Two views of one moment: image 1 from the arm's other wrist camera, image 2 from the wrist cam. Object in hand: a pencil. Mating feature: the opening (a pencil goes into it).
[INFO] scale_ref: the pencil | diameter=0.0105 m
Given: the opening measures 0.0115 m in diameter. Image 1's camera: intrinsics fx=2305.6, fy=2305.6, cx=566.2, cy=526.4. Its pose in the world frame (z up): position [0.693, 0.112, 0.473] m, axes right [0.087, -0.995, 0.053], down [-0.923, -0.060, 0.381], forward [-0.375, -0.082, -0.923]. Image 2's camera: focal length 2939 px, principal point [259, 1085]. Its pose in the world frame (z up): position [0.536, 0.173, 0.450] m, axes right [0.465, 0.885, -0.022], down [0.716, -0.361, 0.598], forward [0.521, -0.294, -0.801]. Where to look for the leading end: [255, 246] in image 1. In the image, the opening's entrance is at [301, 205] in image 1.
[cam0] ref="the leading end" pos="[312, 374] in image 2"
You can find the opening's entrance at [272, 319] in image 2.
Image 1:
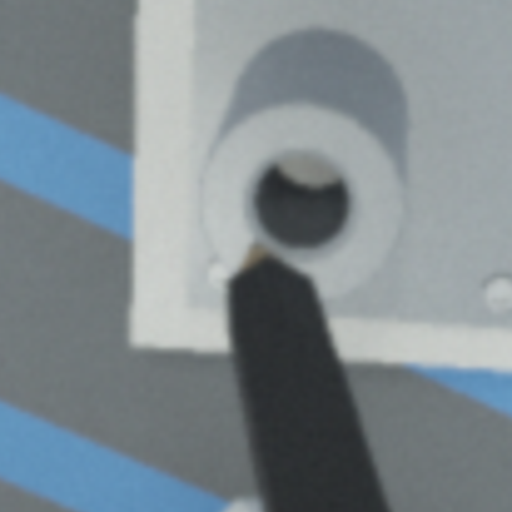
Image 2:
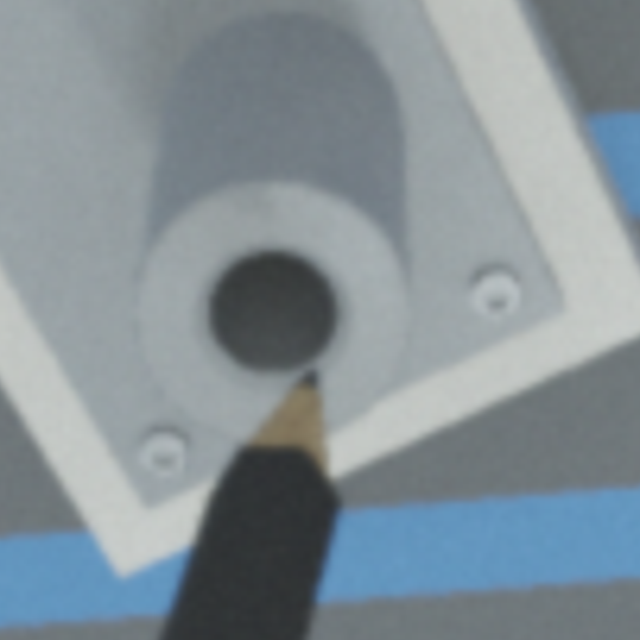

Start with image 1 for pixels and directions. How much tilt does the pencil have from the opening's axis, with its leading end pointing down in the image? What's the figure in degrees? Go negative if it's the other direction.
-1
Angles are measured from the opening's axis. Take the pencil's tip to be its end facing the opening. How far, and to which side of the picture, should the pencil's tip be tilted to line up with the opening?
8° to the right
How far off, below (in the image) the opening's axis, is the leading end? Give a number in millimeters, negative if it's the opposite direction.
0
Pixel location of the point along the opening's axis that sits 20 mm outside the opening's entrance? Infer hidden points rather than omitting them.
[292, 251]
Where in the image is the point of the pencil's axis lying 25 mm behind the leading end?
[272, 314]
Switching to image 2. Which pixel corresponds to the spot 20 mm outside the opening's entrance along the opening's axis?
[268, 412]
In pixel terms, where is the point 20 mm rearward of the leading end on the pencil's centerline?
[277, 492]
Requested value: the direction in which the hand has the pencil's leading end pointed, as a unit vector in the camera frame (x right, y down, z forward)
[0.15, -0.64, 0.75]
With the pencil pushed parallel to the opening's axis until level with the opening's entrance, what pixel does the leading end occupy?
[314, 294]
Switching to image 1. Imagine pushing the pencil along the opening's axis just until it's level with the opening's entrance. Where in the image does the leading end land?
[265, 206]
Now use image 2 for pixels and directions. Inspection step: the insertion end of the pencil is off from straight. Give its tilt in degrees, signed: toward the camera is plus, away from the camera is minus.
4°
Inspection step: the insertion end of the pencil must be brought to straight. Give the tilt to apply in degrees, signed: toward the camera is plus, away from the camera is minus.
-4°
